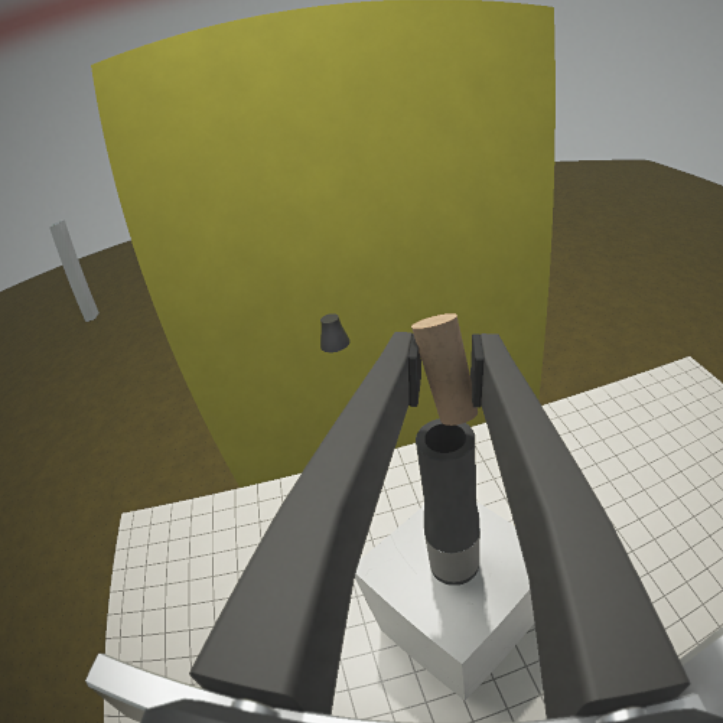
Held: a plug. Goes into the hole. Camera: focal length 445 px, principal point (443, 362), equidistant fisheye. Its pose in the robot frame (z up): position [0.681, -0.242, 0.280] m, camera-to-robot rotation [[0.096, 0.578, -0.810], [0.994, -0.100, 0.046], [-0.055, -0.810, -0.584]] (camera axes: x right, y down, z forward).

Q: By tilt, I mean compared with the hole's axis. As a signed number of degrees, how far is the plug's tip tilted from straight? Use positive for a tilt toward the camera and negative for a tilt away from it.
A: +19°
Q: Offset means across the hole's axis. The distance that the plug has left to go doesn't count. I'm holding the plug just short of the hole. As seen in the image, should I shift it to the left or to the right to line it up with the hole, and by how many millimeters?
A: To the left, 4.8 mm
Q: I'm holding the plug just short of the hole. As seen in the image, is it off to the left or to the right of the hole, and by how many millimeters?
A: To the right, 4.8 mm
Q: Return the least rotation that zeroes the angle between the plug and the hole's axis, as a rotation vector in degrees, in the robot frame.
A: [-10, 19, 0]
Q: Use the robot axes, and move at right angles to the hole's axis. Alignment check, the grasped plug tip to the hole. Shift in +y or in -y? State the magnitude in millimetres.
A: -y, 4.8 mm
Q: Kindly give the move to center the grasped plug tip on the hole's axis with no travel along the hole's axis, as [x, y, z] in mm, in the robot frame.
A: [-0.8, -4.8, 0.0]
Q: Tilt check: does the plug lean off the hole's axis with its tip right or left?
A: Right
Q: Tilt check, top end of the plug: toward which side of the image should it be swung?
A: Right
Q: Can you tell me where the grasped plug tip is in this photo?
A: (459, 416)
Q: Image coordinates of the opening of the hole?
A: (445, 437)
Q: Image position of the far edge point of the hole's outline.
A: (444, 423)
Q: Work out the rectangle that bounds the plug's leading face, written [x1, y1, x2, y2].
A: [440, 407, 478, 425]
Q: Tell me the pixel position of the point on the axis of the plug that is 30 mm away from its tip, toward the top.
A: (435, 324)
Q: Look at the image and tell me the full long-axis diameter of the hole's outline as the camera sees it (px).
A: 42 px
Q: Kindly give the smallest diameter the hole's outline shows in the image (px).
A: 30 px
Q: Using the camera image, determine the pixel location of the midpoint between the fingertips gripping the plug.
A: (446, 356)
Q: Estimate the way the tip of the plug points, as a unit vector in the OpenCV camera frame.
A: [0.25, 0.93, 0.29]
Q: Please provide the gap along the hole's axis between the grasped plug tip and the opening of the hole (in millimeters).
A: 9.8 mm
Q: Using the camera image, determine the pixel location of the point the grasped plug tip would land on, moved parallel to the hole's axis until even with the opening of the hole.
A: (460, 437)
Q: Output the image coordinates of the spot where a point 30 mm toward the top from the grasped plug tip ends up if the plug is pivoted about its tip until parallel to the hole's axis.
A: (455, 334)
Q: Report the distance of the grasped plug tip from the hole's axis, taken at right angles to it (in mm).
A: 4.8 mm
